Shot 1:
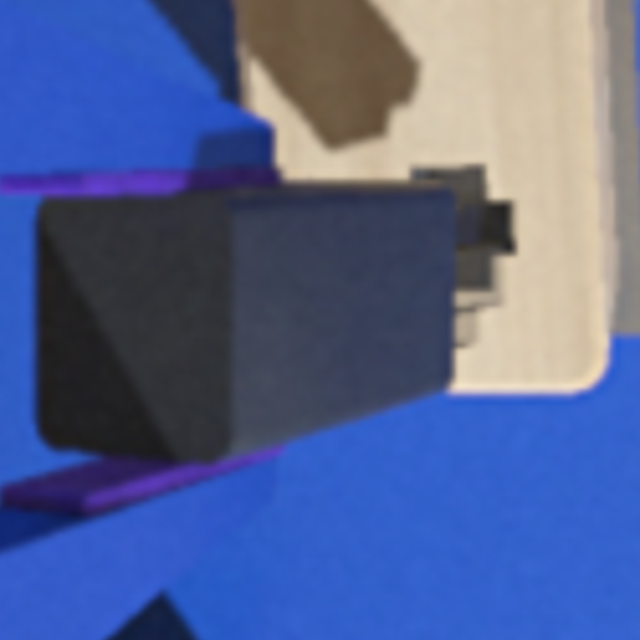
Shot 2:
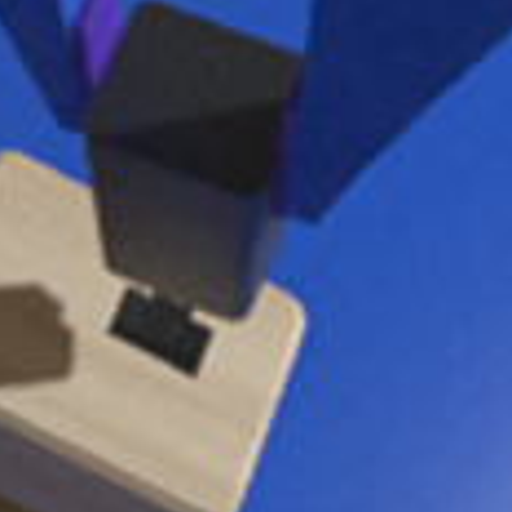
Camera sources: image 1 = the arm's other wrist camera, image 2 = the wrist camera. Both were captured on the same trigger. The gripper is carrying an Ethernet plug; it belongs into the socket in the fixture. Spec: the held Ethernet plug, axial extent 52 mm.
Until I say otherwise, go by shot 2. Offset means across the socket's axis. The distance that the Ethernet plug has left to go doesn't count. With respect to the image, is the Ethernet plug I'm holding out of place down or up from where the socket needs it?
up
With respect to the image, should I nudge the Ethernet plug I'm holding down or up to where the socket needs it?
down
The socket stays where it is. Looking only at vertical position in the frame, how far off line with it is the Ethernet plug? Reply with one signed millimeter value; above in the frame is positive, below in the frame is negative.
+1 mm
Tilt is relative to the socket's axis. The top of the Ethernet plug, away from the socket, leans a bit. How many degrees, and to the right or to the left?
19° to the left
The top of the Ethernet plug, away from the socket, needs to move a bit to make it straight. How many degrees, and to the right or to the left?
19° to the right
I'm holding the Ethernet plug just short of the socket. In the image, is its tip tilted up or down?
Up
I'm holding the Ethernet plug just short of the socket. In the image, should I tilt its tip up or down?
Down
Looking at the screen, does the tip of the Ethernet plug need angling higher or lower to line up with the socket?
Lower
